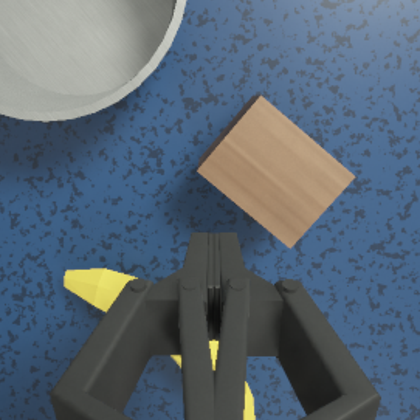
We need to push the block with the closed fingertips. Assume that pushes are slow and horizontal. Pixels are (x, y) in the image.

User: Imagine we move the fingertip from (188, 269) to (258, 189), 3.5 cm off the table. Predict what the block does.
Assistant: It slides along with almost no turn.
